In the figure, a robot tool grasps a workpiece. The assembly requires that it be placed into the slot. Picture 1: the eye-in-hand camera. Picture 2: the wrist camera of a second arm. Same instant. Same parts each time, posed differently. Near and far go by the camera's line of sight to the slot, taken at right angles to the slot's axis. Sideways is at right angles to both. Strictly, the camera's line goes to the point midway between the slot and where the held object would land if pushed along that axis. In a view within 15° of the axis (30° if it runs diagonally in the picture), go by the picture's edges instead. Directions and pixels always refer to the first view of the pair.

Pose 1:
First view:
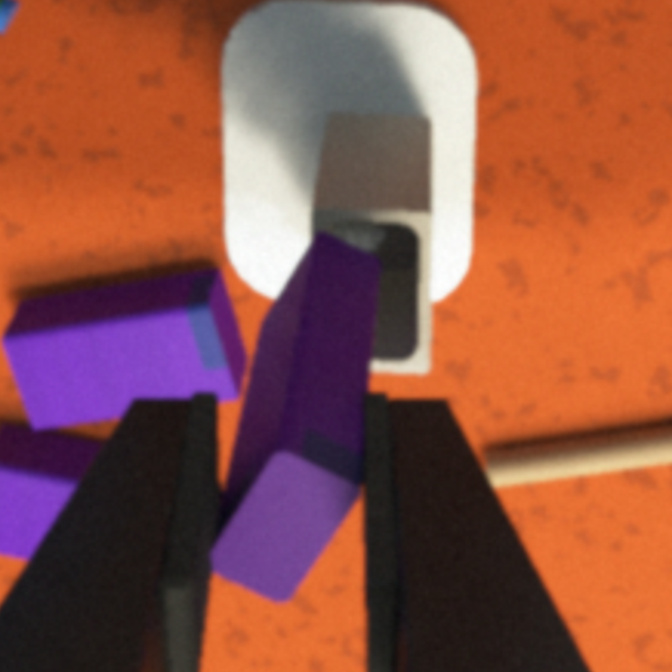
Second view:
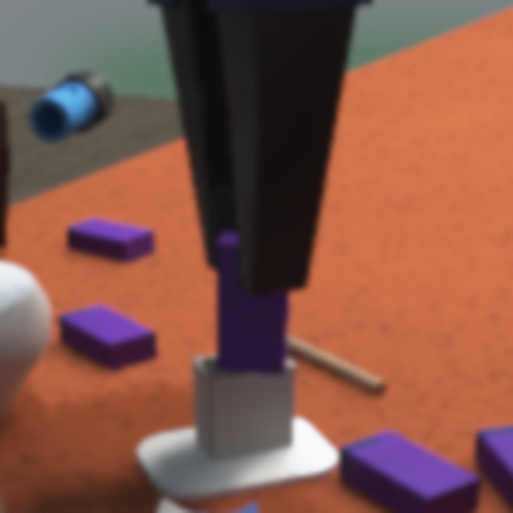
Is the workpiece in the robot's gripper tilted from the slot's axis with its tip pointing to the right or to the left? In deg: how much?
1° right
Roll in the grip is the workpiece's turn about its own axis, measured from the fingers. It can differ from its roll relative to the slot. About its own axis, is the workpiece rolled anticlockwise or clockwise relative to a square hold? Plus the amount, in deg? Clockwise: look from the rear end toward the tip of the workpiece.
27° clockwise

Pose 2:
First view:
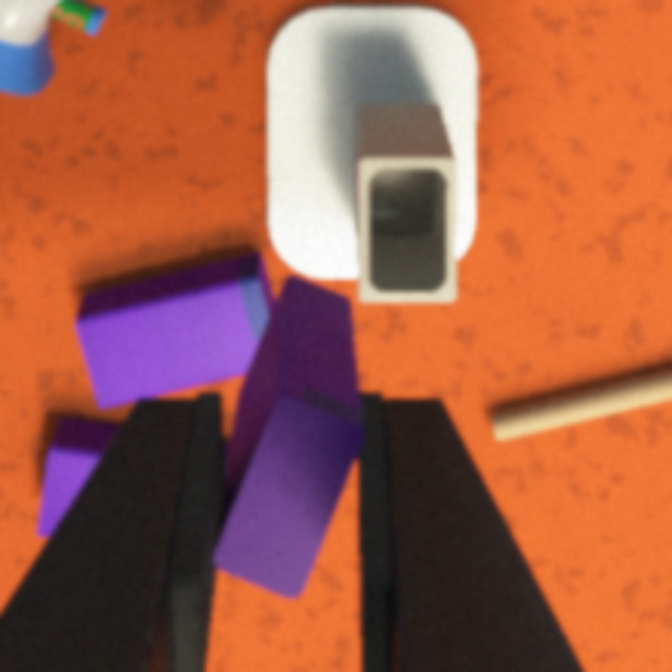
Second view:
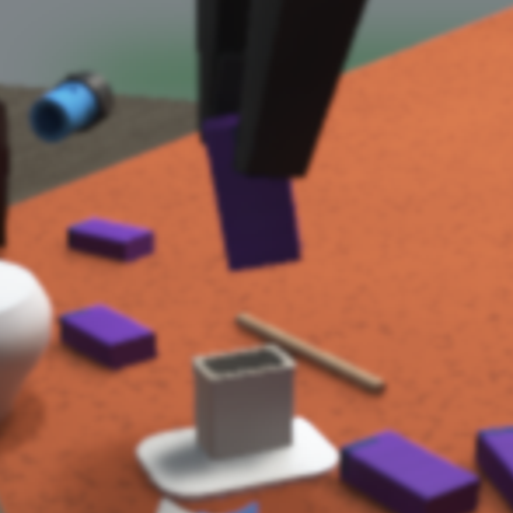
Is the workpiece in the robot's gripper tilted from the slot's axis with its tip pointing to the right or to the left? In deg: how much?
1° left
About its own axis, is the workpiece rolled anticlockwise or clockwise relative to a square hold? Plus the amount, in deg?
23° clockwise
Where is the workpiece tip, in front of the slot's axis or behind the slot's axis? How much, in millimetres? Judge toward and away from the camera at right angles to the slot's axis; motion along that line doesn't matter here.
1 mm in front

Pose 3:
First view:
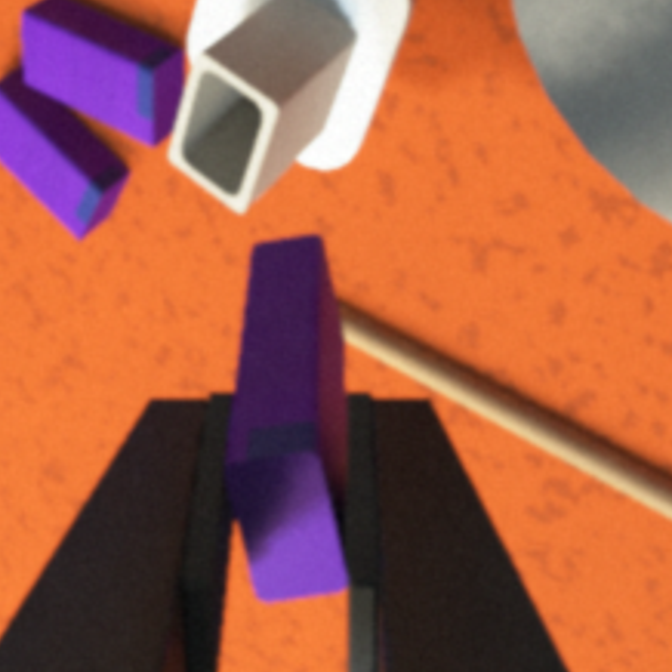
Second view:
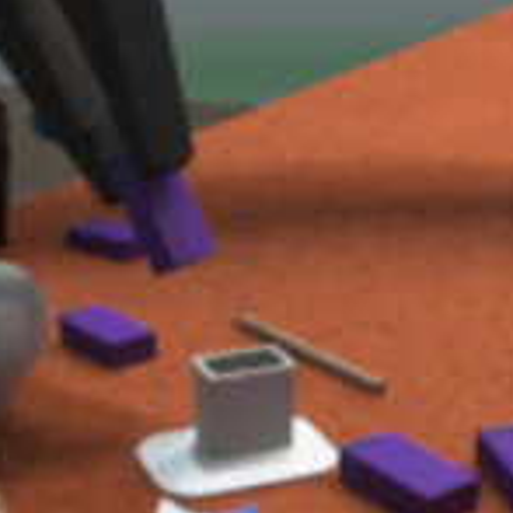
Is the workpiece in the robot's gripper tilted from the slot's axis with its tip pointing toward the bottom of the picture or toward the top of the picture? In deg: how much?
22° up
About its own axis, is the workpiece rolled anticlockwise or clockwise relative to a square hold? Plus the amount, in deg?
10° anticlockwise
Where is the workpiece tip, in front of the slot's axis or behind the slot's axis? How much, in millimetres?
12 mm in front

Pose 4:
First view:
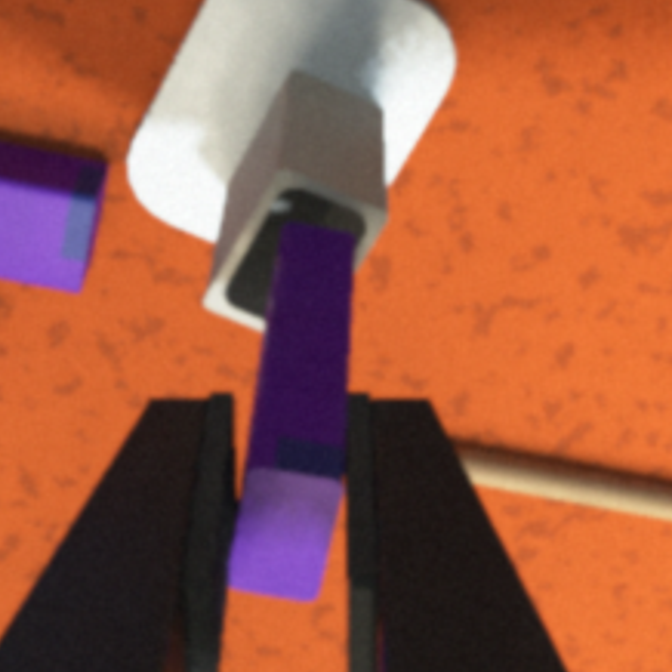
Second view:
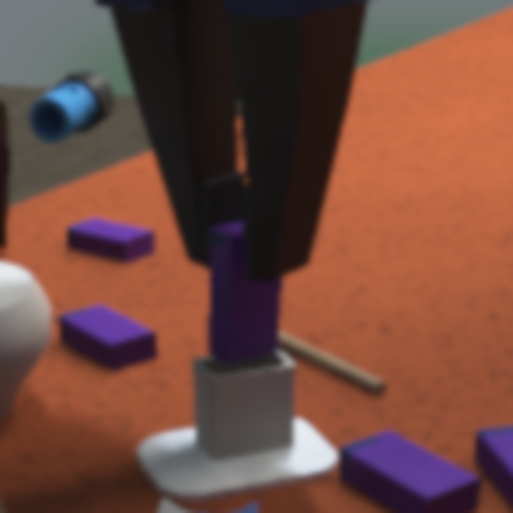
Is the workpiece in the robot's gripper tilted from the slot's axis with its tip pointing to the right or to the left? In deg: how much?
1° right
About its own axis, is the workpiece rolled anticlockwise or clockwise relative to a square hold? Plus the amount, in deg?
10° clockwise
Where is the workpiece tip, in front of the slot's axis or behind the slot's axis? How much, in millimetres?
1 mm behind

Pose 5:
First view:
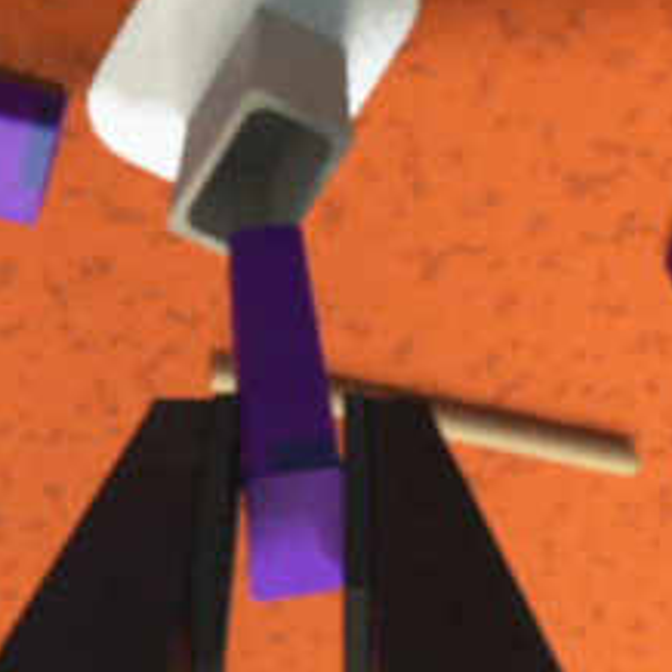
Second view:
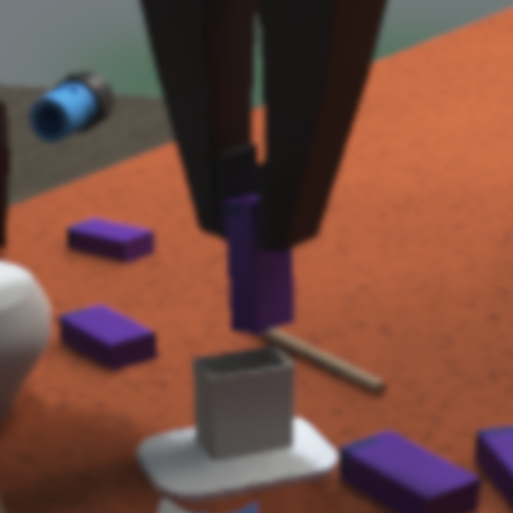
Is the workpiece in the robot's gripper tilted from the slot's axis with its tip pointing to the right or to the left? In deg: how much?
8° left
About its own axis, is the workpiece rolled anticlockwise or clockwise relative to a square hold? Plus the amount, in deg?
1° clockwise
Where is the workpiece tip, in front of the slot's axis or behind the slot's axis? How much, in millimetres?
8 mm behind

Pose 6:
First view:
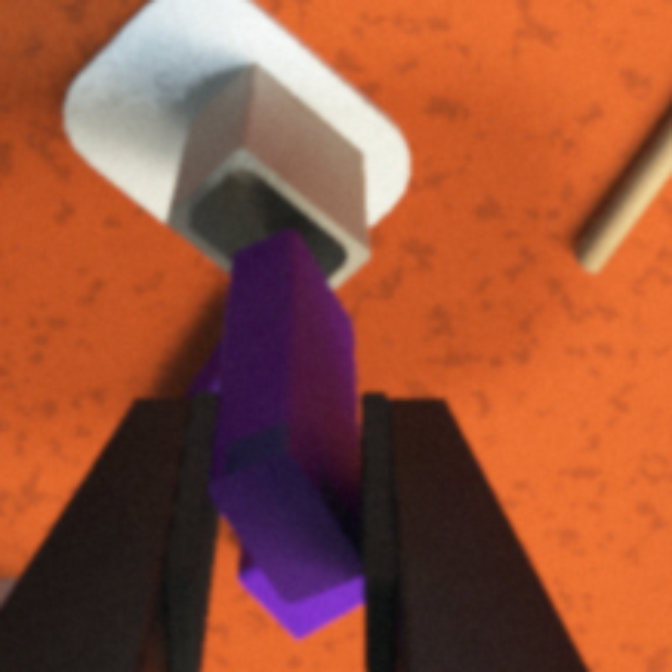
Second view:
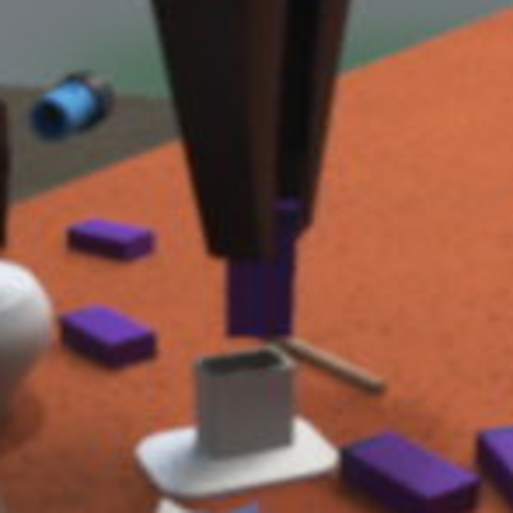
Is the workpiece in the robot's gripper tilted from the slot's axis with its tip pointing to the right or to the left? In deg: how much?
1° left
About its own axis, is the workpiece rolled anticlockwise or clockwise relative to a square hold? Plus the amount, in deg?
26° anticlockwise
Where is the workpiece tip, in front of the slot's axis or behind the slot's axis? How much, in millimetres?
2 mm behind
